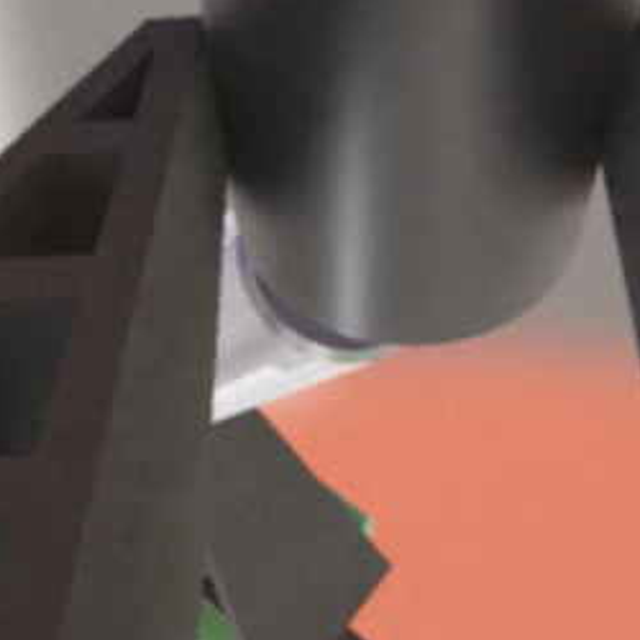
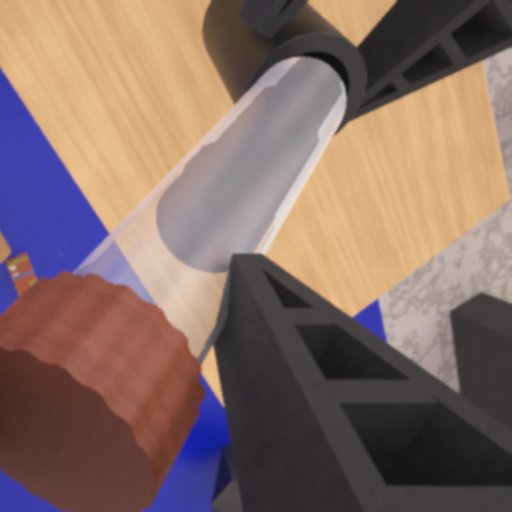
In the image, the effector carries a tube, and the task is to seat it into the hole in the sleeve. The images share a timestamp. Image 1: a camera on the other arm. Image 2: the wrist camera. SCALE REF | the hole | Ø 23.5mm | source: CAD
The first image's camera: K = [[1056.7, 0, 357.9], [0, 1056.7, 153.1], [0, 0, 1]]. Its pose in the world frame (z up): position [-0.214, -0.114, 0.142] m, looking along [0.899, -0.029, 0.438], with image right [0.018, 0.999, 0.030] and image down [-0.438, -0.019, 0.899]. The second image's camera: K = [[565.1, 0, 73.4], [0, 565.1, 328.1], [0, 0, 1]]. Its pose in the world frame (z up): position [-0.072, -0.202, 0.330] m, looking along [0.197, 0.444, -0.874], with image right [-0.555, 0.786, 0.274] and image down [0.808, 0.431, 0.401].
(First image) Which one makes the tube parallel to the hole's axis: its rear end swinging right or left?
Right
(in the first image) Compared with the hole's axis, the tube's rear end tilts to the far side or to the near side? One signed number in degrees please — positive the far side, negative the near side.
19
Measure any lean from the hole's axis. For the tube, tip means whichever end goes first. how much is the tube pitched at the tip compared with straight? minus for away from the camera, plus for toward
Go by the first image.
+19°
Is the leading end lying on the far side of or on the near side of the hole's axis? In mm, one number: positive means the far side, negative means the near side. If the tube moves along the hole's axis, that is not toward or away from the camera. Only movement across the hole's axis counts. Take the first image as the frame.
1.2
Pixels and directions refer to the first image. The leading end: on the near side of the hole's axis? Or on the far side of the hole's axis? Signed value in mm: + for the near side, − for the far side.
-1.2
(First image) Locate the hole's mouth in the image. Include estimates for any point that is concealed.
(407, 195)
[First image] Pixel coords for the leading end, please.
(345, 252)
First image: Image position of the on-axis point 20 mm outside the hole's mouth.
(401, 307)
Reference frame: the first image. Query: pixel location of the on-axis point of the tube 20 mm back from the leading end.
(280, 293)
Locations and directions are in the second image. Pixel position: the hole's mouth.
(303, 97)
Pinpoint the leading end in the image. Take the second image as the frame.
(297, 103)
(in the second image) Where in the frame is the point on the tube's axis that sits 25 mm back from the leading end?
(270, 141)
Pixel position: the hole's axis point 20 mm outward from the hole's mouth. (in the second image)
(327, 129)
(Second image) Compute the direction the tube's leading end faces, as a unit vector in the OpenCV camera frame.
[0.50, -0.58, 0.64]
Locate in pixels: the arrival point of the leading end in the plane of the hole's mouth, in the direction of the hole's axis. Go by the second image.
(285, 87)
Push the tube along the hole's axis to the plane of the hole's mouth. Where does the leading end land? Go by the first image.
(343, 184)
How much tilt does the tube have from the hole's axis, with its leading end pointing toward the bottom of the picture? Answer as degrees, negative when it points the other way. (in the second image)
1
